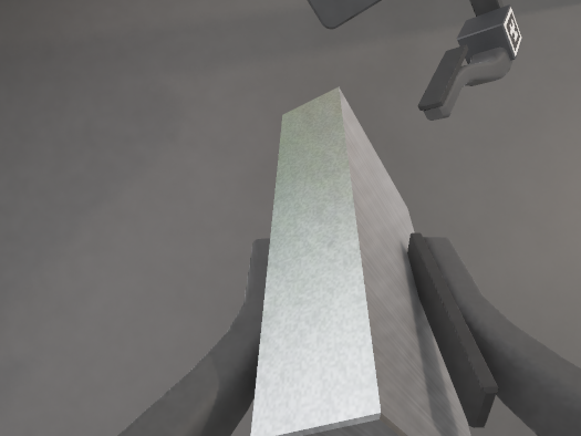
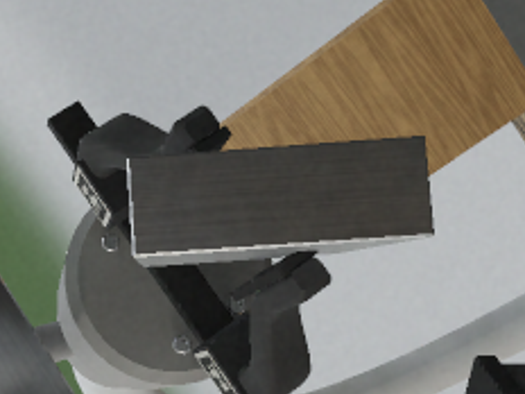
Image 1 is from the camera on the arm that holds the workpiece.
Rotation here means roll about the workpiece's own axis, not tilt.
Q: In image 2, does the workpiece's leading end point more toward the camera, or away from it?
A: toward
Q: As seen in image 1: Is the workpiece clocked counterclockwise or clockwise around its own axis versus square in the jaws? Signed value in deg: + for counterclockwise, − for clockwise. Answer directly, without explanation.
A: 31
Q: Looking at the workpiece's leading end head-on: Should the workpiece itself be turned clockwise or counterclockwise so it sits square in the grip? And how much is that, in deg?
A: counterclockwise, 31 degrees
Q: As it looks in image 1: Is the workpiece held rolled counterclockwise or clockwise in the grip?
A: counterclockwise
